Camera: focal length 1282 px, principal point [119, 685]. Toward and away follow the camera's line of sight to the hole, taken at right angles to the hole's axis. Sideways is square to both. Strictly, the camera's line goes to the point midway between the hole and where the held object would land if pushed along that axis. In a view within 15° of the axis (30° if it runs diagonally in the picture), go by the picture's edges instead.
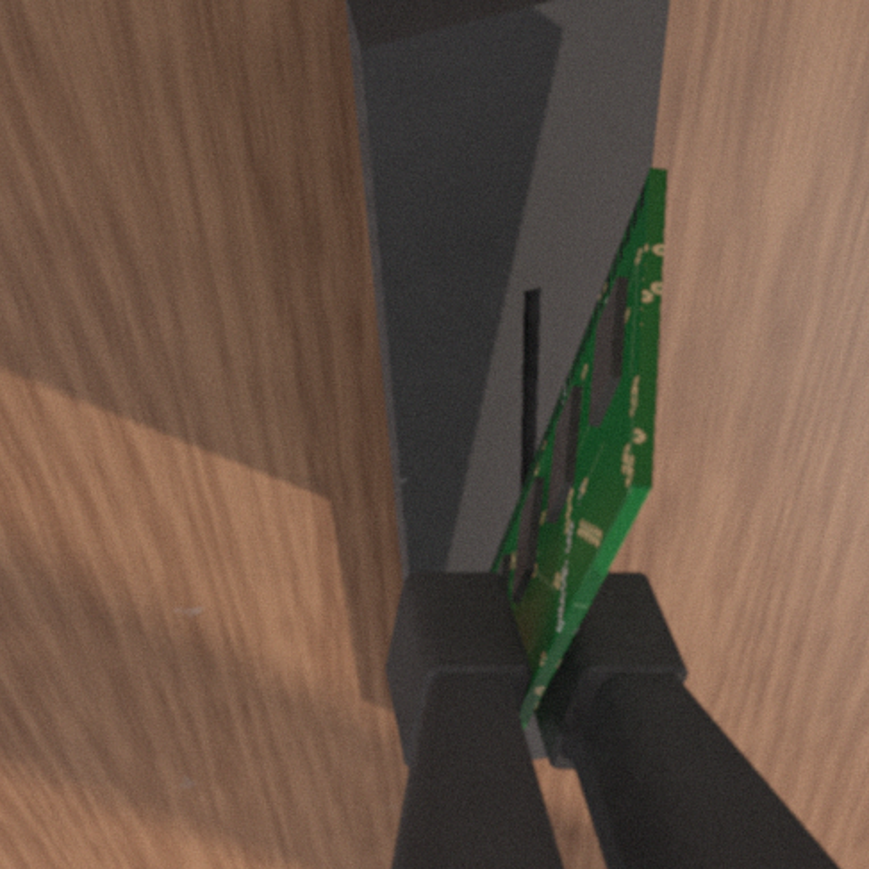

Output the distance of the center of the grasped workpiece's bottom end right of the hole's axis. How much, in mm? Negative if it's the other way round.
4.2

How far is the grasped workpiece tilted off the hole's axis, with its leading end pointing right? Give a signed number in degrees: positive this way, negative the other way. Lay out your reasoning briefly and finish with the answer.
Leading end at [541, 456]
20 mm back along its center line: [527, 586]
If it were straight, that would be at [582, 584]
The difference has a component of 53.2 px left
At about 9.47 px/mm, that's 53.2 / 9.47 = 5.6 mm
Its rear end leans asin(5.6 / 20) = 16° that way, so its leading end points right
So: 16

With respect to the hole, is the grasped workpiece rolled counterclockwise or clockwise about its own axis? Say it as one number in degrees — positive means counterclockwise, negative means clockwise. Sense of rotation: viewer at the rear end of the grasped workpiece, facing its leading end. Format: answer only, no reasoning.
-14

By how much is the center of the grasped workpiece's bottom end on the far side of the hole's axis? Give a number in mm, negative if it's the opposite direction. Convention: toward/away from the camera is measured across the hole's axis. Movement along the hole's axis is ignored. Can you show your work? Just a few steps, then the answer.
Leading end at [541, 456], hole at [526, 525]
Gap along the axis ≈ 6.7 mm
Pushed straight in, it lands at [529, 417]
Its miss has a component of 101.5 px closer to the camera
Scale that way ≈ 5.1 px/mm
Offset = 101.5 / 5.1 = 19.9 mm
So: -19.9

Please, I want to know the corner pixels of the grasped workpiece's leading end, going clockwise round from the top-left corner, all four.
[643, 182], [661, 184], [474, 635], [463, 633]

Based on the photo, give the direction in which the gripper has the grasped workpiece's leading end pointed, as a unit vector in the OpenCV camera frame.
[0.25, -0.82, 0.51]

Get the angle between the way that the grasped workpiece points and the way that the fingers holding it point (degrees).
19

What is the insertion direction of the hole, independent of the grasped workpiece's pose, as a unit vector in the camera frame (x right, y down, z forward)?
[-0.04, -0.82, 0.58]

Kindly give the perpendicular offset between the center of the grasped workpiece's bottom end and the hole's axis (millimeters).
20.3
